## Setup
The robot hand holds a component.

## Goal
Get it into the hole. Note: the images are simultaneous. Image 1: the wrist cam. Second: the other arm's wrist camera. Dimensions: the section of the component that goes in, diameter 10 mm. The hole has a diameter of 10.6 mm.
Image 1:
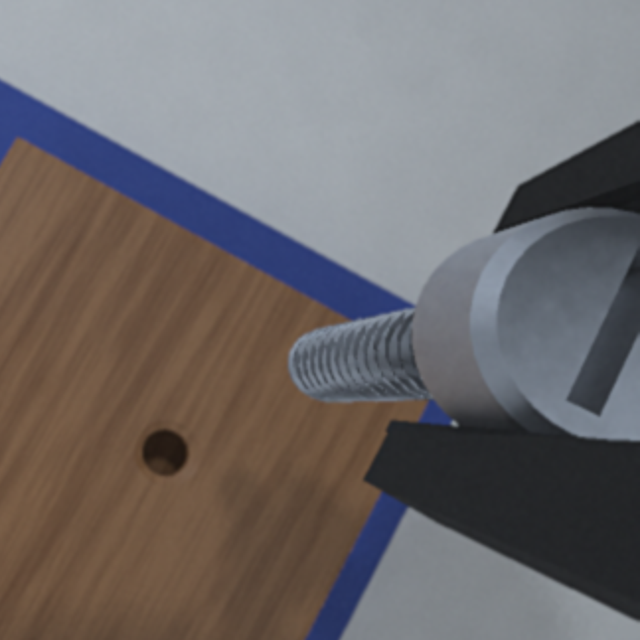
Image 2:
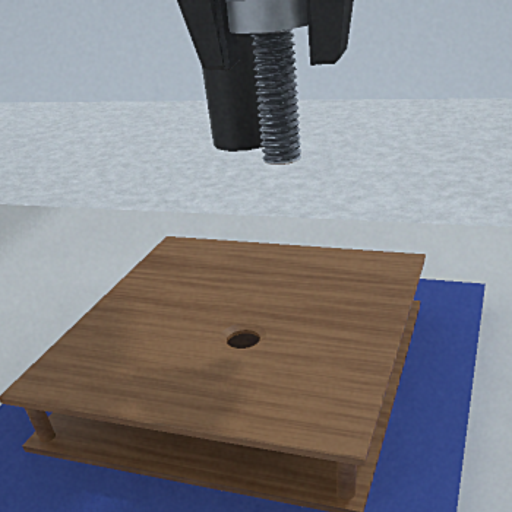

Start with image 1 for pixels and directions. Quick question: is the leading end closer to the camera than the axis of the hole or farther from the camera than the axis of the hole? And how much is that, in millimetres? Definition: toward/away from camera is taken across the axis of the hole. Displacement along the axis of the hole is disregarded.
1.5 mm farther

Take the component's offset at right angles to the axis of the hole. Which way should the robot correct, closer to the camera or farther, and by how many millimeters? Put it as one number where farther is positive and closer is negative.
-1.5 mm

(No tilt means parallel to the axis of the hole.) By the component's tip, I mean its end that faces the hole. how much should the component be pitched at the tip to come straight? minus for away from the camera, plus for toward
+2°

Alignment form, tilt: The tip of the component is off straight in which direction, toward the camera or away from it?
The tip is off straight by 2° away from the camera.

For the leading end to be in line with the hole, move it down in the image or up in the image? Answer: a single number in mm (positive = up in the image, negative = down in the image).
-15.5

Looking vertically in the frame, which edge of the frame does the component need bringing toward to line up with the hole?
The bottom edge
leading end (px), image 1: (323, 365)
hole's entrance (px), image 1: (167, 453)
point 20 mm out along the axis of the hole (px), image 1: (209, 461)
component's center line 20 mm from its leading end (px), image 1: (452, 349)
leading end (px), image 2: (282, 159)
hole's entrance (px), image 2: (242, 335)
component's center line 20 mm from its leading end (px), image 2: (275, 66)
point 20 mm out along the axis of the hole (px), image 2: (235, 276)
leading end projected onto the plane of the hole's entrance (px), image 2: (292, 330)
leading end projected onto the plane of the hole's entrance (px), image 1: (174, 383)

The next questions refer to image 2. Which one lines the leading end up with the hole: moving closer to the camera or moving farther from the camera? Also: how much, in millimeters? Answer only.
0.4 mm closer
